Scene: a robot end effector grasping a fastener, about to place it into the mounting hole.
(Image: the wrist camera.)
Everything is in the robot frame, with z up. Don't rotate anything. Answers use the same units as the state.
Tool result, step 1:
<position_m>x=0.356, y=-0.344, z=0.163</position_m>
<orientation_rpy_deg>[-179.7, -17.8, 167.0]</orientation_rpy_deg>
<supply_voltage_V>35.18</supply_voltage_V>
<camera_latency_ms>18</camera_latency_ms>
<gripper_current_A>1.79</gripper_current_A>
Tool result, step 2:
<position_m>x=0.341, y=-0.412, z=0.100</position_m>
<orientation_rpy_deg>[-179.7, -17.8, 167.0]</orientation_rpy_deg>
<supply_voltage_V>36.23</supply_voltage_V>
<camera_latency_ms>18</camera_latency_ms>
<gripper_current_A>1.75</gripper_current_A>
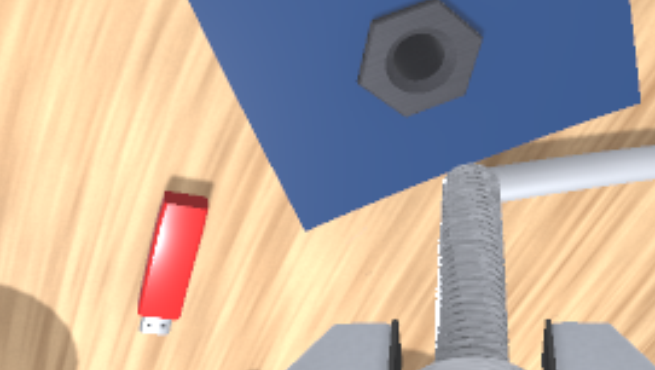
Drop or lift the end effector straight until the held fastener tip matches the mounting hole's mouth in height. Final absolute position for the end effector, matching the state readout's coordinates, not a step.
x=0.341, y=-0.412, z=0.060
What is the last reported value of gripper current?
1.75 A
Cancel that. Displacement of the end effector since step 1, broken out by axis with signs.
x=-0.015, y=-0.068, z=-0.063
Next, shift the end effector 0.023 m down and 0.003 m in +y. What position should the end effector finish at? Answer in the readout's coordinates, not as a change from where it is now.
x=0.341, y=-0.409, z=0.077
